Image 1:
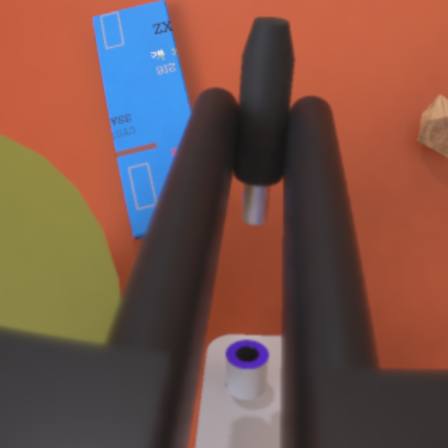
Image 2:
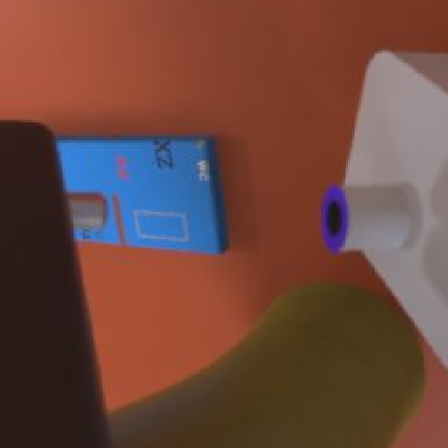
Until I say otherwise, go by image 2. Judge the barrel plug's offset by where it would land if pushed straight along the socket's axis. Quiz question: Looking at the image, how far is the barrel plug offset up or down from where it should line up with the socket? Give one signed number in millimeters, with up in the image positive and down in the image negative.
+2 mm

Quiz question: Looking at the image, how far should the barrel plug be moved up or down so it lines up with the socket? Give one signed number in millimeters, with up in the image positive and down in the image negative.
-2 mm

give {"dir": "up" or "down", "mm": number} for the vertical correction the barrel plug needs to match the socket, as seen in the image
{"dir": "down", "mm": 2}

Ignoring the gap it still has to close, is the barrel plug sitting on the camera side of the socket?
No

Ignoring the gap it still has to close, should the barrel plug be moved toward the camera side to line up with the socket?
Yes
